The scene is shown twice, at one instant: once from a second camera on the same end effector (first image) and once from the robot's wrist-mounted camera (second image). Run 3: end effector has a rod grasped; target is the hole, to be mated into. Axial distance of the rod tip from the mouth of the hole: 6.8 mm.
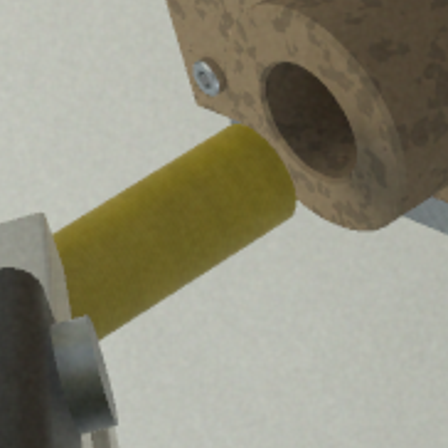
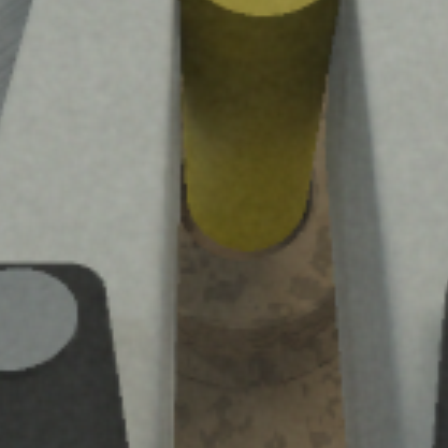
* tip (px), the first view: (258, 172)
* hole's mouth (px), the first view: (306, 123)
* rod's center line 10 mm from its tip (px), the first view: (155, 237)
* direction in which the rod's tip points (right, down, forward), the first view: [0.84, -0.50, 0.22]
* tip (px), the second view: (247, 191)
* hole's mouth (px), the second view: (243, 190)
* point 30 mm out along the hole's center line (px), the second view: (248, 37)
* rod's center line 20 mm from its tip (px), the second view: (253, 91)
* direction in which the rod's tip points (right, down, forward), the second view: [-0.02, 0.46, 0.89]
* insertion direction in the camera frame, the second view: [-0.01, 0.46, 0.89]
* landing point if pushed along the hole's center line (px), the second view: (246, 218)
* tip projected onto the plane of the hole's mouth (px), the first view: (325, 130)
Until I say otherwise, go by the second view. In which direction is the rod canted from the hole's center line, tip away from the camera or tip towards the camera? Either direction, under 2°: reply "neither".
neither
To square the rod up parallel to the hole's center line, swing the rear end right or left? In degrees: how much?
0°
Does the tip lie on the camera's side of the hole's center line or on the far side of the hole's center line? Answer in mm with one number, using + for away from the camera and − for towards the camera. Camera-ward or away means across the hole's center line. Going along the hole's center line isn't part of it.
-2.2
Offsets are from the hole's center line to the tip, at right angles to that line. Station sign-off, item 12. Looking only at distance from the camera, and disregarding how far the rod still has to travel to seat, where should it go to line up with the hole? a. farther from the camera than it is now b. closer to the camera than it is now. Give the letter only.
a
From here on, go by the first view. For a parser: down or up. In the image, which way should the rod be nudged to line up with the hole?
up
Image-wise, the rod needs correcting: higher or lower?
Higher
